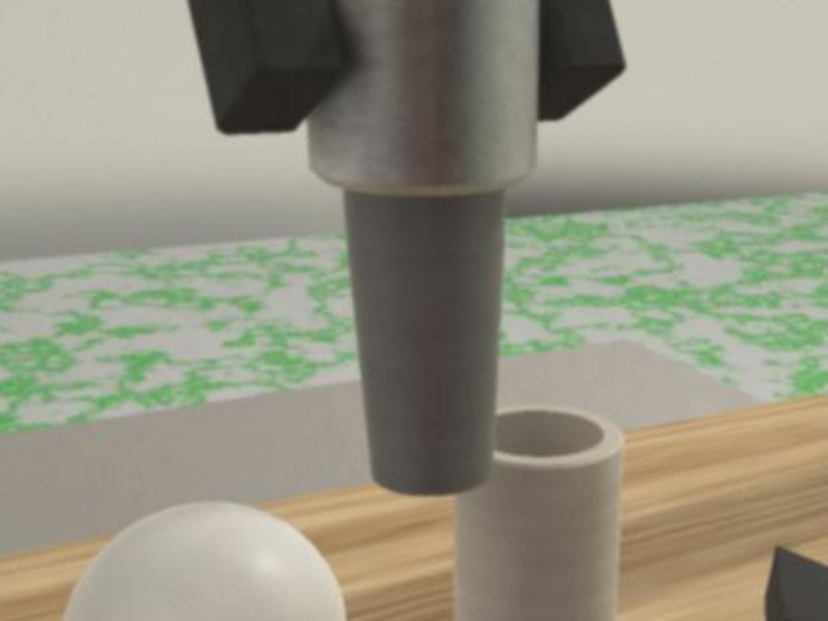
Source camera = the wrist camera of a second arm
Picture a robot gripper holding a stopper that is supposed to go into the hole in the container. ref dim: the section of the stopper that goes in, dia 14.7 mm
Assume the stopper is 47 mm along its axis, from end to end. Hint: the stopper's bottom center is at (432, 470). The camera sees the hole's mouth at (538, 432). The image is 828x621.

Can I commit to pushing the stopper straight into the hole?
No. Shift the stopper 11.4 mm right and 14.4 mm farther from the camera. Then slide it straight in.

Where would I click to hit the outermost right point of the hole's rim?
(603, 432)

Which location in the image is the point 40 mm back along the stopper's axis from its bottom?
(421, 58)

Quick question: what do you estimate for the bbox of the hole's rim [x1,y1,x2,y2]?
[473, 410, 603, 457]

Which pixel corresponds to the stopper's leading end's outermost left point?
(371, 470)

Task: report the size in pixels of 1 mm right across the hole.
8.8

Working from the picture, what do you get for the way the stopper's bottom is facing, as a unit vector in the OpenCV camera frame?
[-0.02, 0.93, 0.37]

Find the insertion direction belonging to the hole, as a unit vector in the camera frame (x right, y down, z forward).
[-0.03, 0.94, 0.34]

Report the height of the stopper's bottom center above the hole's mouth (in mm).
1.5 mm

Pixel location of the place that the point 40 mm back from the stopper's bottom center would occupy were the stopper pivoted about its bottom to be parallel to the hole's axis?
(426, 57)
